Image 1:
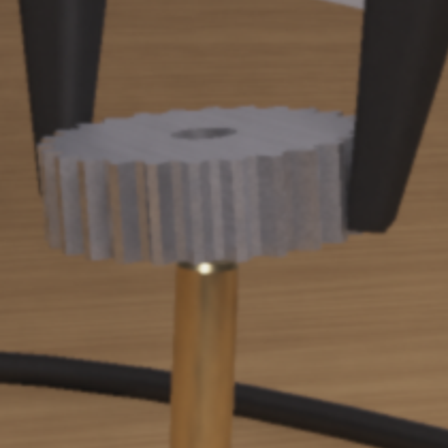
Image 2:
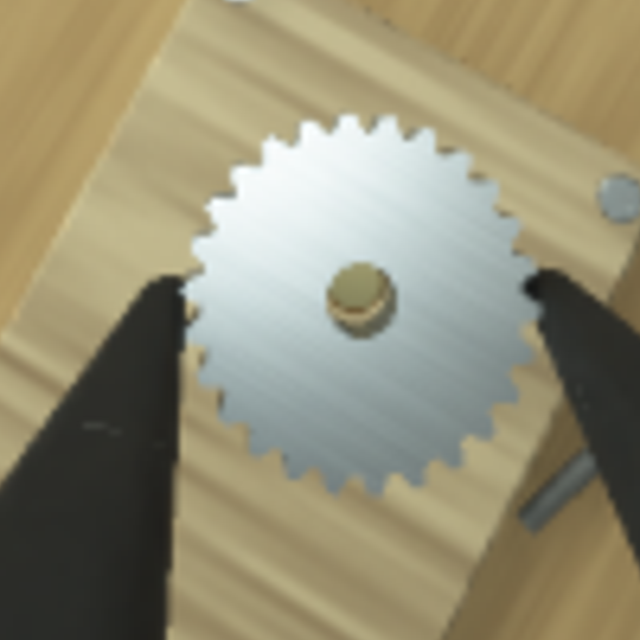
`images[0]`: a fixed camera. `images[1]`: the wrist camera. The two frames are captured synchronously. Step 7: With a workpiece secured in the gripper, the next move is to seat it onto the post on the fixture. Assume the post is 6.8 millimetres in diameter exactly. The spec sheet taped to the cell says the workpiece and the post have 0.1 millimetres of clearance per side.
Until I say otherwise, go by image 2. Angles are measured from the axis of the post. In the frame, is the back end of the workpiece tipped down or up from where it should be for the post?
up
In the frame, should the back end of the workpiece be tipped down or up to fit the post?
down
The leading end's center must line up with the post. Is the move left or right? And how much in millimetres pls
0.0 mm
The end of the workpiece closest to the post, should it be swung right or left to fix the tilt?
It should be swung right.
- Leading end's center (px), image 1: x=209, y=227
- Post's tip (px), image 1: x=207, y=259
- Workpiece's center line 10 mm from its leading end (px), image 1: x=203, y=134
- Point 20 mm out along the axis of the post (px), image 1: x=215, y=70
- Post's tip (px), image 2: x=354, y=280
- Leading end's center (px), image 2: x=354, y=287
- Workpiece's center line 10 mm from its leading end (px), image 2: x=361, y=300
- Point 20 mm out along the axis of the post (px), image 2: x=354, y=320
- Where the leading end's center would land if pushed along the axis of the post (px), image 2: x=354, y=280
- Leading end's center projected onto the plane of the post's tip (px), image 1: x=208, y=259
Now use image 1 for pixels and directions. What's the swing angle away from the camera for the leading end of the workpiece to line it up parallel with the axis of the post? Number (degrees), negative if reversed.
0
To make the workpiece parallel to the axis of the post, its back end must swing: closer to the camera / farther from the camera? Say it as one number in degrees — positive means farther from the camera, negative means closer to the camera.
0
